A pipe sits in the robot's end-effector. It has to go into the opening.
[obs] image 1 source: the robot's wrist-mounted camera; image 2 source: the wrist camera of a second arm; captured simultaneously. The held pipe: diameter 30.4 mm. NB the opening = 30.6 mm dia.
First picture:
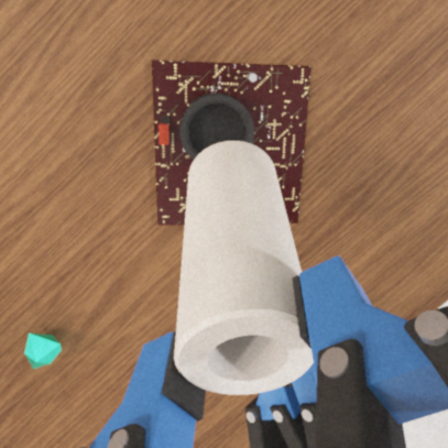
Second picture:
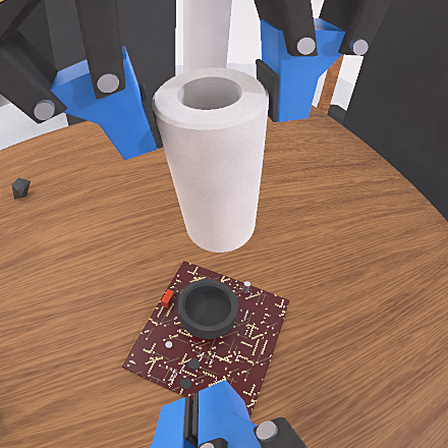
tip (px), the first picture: (232, 179)
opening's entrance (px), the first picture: (217, 132)
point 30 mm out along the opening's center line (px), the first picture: (220, 145)
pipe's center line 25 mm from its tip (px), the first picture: (236, 226)
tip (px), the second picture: (220, 221)
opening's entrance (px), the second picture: (208, 303)
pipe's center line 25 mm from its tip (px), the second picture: (217, 186)
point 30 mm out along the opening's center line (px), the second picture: (211, 276)
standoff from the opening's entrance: 74.8 mm
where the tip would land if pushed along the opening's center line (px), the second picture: (209, 307)
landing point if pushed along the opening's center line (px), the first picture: (221, 137)

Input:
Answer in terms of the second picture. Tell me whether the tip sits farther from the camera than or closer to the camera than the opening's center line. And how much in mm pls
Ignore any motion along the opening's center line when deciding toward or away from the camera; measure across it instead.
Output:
2.7 mm closer

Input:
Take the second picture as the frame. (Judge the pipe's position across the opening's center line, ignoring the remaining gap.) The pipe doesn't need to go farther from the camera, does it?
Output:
Yes, it does.

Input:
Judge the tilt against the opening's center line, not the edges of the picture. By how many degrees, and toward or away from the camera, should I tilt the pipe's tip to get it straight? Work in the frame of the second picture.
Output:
16 degrees, toward the camera.

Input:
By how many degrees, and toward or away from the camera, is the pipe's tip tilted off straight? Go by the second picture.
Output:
16 degrees, away from the camera.
